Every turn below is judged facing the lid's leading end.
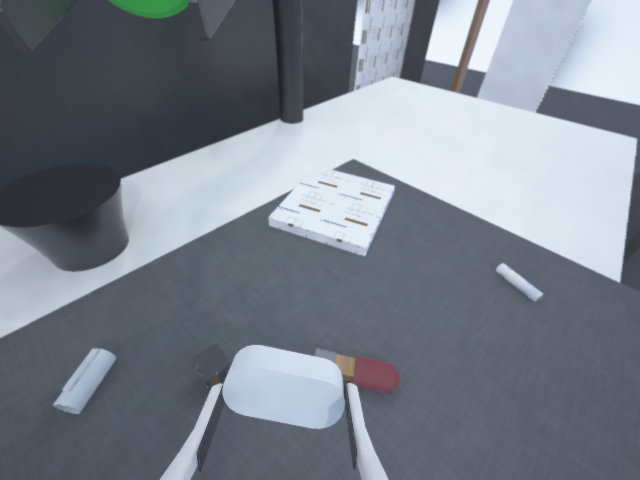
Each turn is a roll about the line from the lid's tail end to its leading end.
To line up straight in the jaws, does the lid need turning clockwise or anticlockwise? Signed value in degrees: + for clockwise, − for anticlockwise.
12.7
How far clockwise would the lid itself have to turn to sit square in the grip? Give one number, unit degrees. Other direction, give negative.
12.7
